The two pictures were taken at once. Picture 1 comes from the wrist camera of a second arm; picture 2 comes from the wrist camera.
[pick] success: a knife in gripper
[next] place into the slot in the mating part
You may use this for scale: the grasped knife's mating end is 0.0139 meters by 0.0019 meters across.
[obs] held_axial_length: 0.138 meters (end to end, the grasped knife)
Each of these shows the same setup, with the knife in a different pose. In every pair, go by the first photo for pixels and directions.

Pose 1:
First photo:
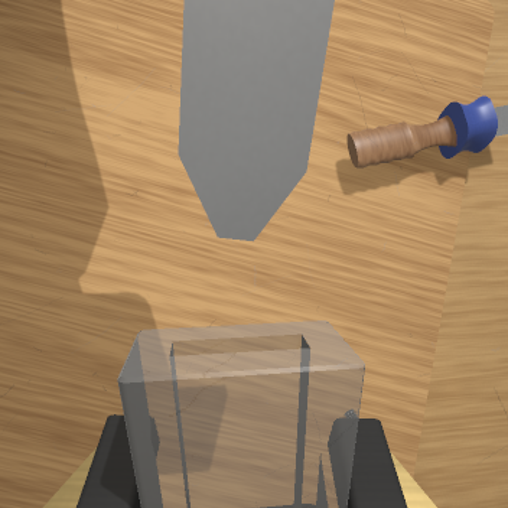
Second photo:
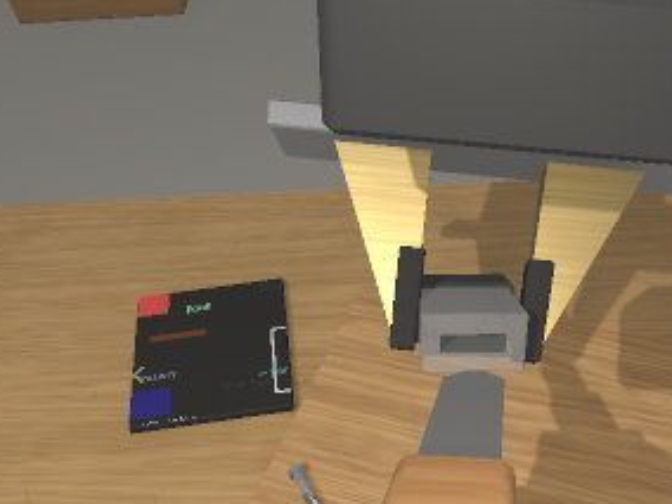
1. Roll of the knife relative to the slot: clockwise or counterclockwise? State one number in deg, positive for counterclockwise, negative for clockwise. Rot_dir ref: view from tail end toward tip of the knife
0.0
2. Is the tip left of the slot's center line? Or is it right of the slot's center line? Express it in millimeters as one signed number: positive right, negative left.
-0.1

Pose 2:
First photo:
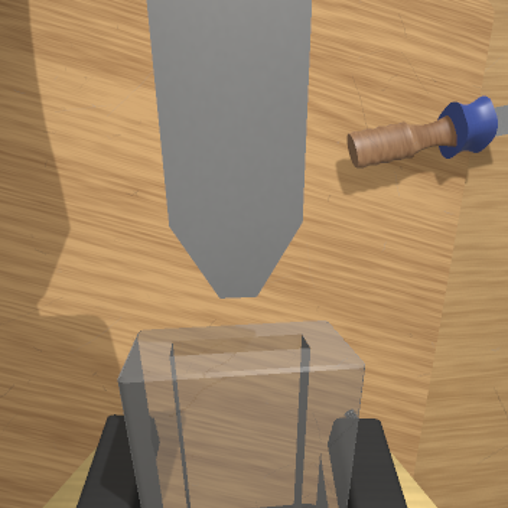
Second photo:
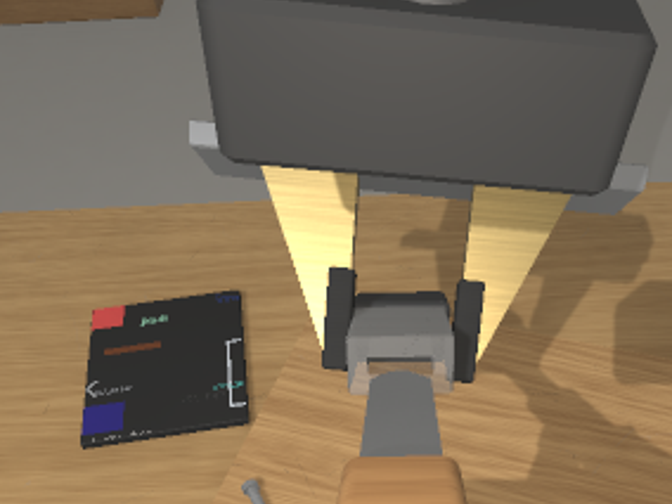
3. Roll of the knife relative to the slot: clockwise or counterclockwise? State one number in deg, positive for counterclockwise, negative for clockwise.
0.0
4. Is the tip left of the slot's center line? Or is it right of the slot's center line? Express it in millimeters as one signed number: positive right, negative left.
0.0

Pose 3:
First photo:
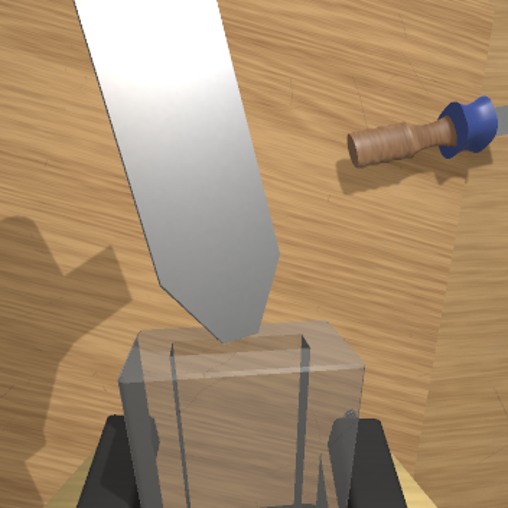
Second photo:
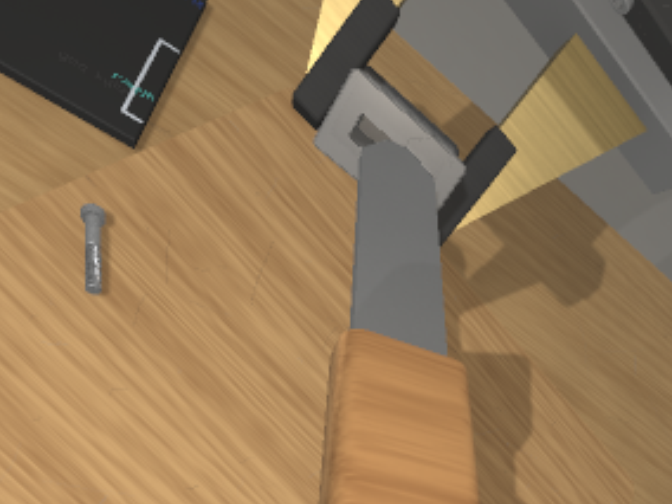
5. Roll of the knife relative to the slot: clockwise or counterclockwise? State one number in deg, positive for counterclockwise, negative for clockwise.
14.0
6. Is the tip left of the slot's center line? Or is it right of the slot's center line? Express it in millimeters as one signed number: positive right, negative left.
0.1

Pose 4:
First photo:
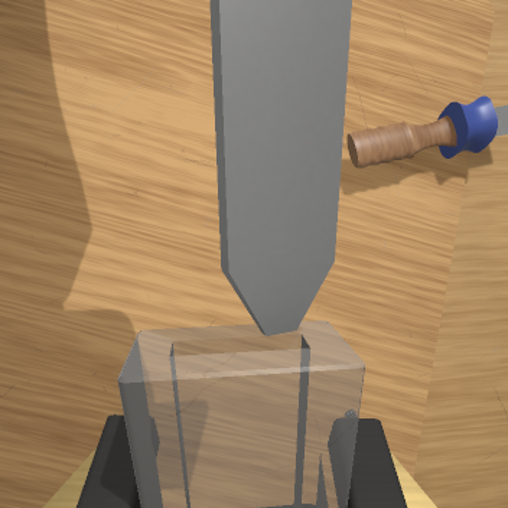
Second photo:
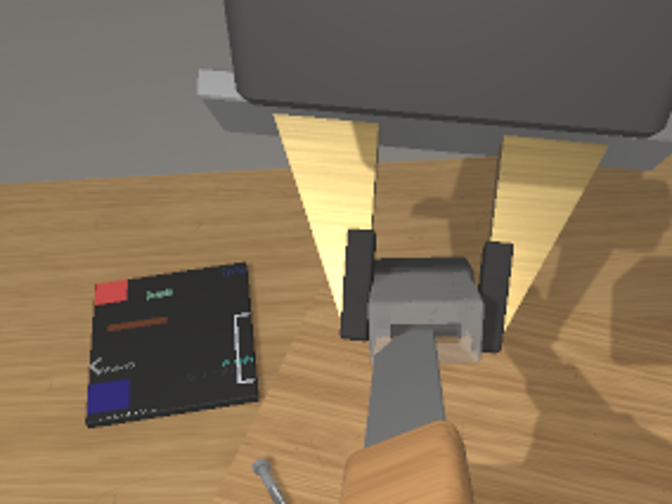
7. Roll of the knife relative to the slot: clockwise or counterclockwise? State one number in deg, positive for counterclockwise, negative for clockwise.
22.0
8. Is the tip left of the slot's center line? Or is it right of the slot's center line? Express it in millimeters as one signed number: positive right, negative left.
4.9

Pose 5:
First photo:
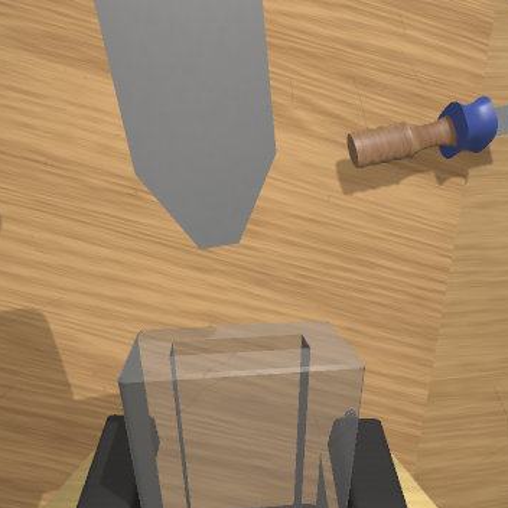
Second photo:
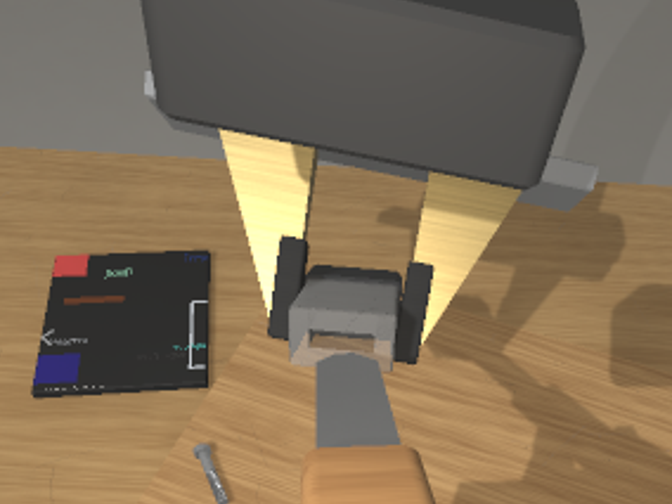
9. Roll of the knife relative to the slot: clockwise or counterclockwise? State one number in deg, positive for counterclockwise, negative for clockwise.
3.7
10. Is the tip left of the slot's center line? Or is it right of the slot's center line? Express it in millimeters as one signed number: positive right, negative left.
-1.9

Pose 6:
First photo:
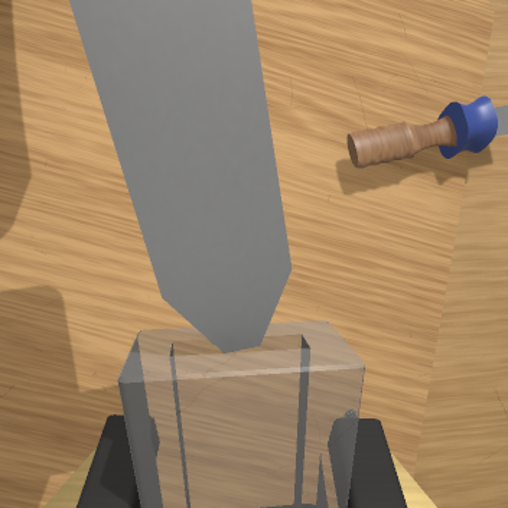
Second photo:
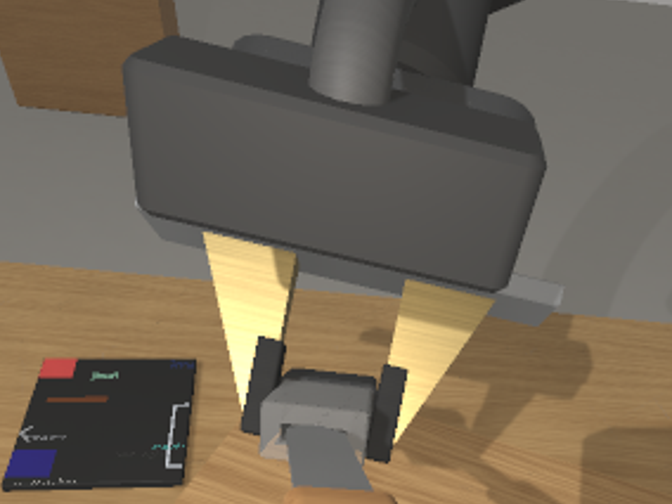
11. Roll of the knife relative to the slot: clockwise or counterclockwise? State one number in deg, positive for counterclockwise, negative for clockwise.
-1.3
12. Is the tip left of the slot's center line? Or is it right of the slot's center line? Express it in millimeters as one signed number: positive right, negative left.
0.3
